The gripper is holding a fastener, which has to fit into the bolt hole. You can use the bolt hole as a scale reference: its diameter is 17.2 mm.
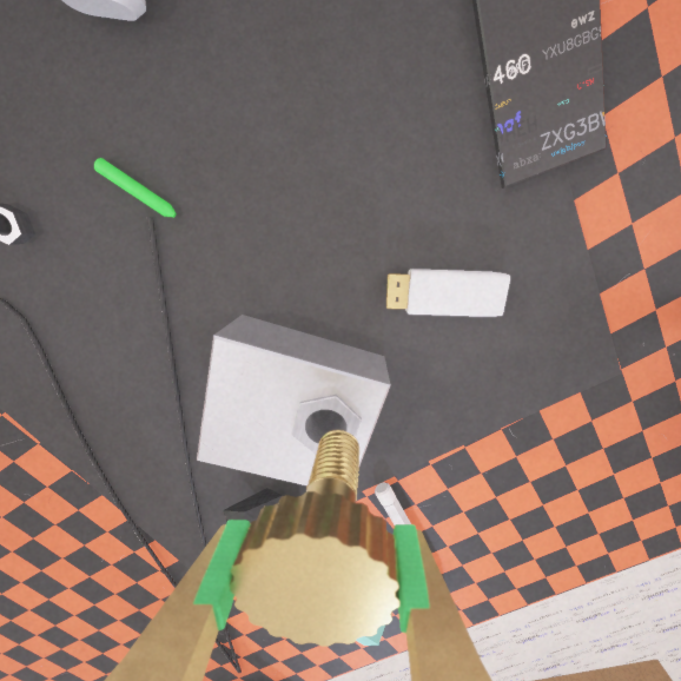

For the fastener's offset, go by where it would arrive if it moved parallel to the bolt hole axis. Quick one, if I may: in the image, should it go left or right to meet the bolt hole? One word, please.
left
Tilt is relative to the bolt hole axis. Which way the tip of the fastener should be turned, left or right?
It should be turned to the left.
